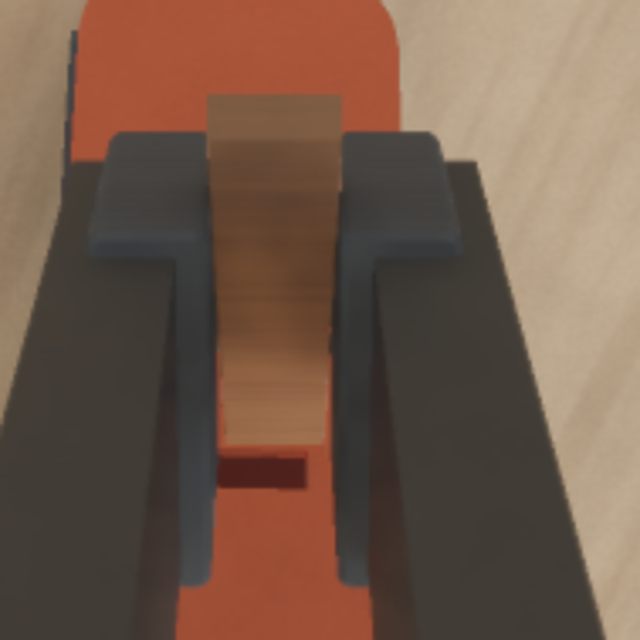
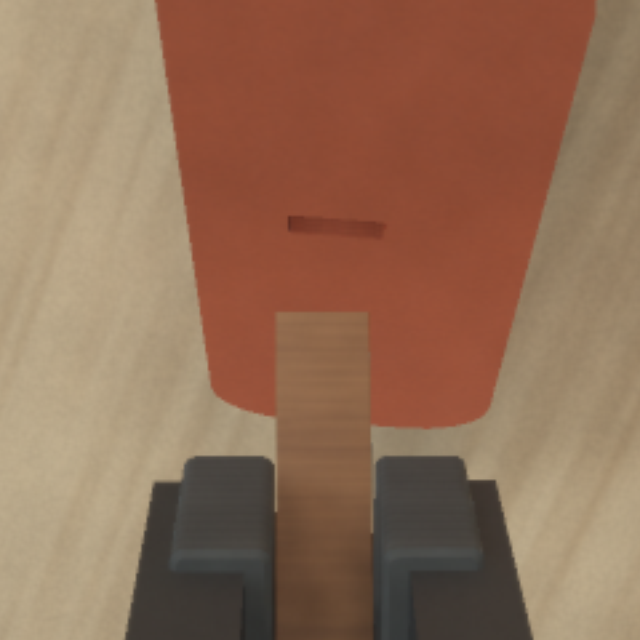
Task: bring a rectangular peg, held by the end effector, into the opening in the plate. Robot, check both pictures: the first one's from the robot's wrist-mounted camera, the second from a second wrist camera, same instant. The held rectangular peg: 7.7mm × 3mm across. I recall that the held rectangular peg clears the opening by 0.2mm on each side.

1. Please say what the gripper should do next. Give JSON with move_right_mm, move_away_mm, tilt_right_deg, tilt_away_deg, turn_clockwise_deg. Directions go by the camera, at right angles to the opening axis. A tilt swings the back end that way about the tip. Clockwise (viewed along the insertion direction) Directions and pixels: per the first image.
{"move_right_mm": -0.4, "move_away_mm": -0.7, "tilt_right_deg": 5, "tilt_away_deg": 1, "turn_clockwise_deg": 0}
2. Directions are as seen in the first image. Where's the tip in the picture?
(274, 425)
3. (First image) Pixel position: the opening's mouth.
(259, 468)
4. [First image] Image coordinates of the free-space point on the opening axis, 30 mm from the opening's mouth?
(294, 317)
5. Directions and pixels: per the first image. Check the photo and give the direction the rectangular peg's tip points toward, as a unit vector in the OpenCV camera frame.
[0.00, 0.49, 0.87]
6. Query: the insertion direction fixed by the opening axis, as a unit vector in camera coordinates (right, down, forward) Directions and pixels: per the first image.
[-0.09, 0.49, 0.87]
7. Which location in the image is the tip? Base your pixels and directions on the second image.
(322, 318)
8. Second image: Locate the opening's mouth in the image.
(336, 227)
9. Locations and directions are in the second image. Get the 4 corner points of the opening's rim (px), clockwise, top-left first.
(288, 215), (385, 222), (383, 239), (288, 232)
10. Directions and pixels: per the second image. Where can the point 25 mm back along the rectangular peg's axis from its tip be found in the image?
(324, 610)
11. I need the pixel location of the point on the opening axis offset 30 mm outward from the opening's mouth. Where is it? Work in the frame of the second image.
(307, 571)
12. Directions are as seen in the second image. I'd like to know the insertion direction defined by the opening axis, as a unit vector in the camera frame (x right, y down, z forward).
[0.08, -0.95, 0.29]
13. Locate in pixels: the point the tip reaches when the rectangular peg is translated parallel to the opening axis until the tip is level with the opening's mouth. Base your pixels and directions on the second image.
(330, 230)
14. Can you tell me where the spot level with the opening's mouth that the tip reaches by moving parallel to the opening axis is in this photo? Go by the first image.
(265, 461)
